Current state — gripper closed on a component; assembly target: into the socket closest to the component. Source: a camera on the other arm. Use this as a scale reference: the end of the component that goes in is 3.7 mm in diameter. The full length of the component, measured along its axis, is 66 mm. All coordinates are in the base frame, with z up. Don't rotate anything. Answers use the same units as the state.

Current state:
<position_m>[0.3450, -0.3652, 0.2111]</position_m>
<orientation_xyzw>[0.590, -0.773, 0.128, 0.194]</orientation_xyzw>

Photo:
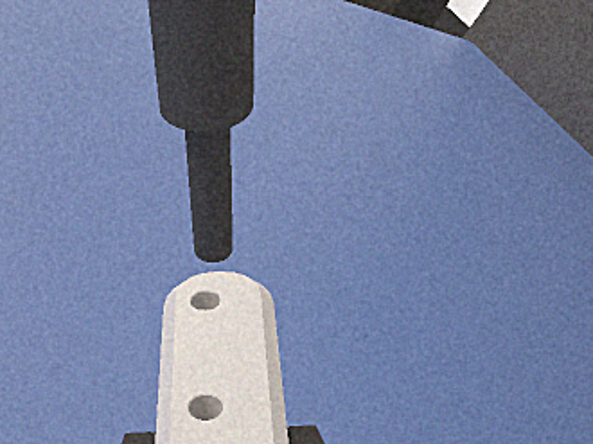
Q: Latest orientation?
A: [0.590, -0.773, 0.128, 0.194]
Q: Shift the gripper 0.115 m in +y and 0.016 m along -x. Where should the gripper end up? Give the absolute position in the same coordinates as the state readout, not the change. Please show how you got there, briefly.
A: Now at [0.3450, -0.3652, 0.2111]
Move by [-0.0160, 0.1150, 0.0000]
x: 0.3450 - 0.0160 = 0.3290
y: -0.3652 + 0.1150 = -0.2502
z: 0.2111 + 0.0000 = 0.2111
So: [0.3290, -0.2502, 0.2111]
